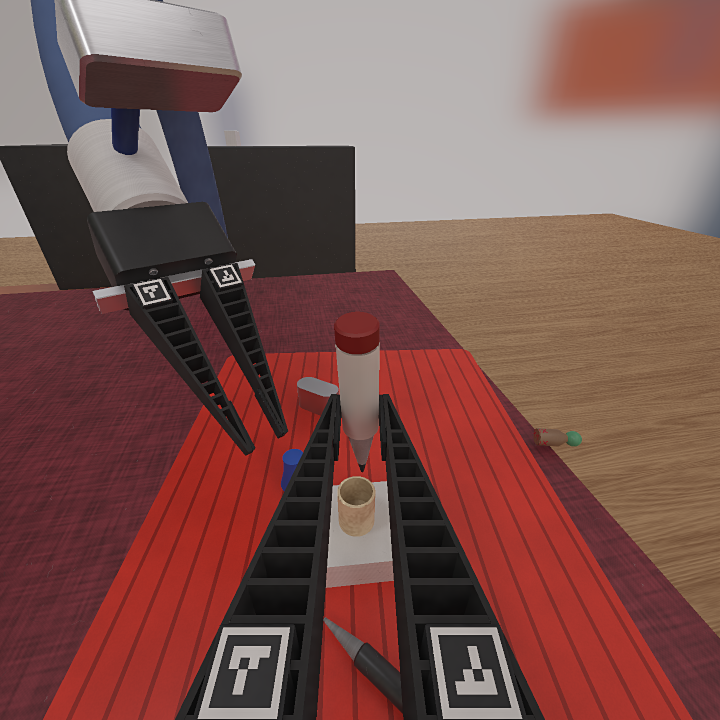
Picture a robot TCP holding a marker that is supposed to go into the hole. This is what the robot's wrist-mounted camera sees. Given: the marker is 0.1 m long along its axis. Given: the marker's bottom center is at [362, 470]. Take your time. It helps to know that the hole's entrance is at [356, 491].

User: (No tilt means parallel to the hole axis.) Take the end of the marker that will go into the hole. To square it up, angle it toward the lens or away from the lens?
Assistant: Toward the lens
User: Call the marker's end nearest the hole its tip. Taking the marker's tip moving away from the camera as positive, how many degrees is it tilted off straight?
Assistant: 6.9°
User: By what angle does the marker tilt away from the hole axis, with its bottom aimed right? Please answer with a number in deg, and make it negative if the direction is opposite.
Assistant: 1.5
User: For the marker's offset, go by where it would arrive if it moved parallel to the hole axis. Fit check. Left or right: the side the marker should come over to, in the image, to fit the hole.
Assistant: Left
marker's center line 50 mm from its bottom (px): [360, 409]
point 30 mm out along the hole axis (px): [356, 455]
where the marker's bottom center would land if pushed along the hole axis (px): [362, 491]
